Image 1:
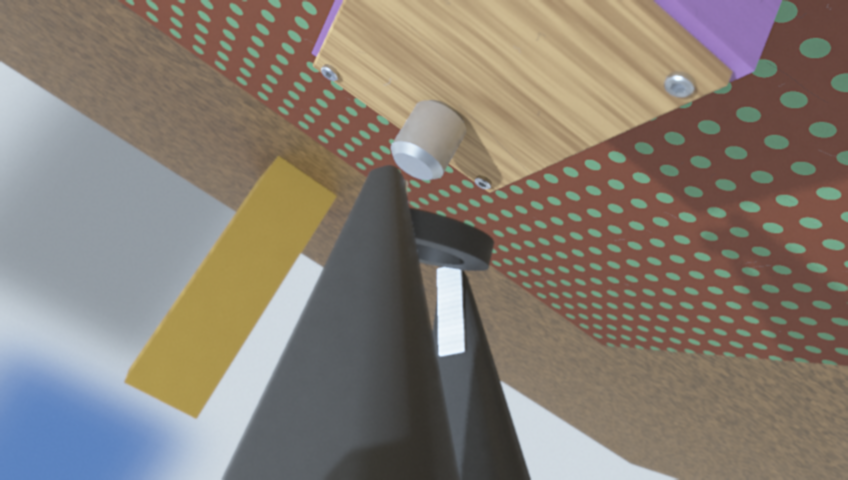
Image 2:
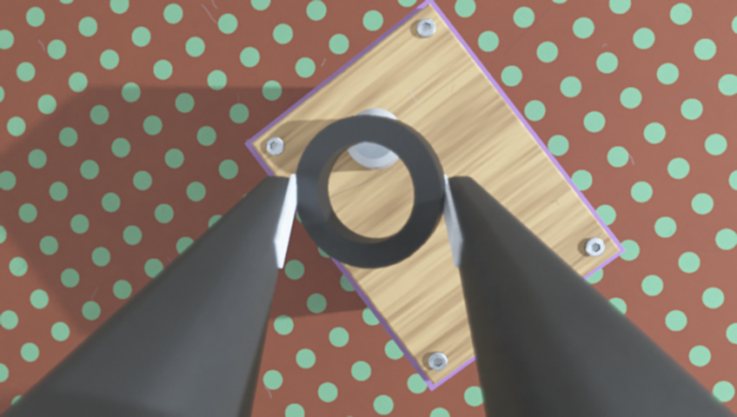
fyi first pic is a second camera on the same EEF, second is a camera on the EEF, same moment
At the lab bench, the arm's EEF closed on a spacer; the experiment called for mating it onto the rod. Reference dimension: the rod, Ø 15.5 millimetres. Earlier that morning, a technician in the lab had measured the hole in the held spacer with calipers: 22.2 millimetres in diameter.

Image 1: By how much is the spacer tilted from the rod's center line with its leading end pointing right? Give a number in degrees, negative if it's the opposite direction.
-15
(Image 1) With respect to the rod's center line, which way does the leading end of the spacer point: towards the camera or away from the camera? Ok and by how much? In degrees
towards, 7°
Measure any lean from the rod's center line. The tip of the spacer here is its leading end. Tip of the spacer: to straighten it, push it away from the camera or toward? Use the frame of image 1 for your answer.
Away
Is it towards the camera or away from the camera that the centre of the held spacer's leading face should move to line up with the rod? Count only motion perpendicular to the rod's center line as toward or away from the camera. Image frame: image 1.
away
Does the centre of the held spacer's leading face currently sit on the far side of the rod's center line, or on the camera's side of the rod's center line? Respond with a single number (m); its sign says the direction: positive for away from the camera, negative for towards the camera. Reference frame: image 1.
-0.0098
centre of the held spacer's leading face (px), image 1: (425,226)
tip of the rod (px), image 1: (413,166)
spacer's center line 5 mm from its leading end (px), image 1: (420,246)
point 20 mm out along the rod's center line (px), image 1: (376,229)
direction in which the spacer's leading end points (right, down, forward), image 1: [0.24, -0.96, 0.18]
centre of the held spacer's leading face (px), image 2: (373,190)
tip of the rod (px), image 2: (373,136)
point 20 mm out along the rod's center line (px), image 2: (368,126)
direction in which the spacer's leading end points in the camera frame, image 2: [0.32, -0.15, 0.94]
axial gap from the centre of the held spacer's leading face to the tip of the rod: 0.0162 m
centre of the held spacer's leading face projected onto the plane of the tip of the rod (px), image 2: (376,190)
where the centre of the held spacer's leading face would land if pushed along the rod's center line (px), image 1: (455,172)
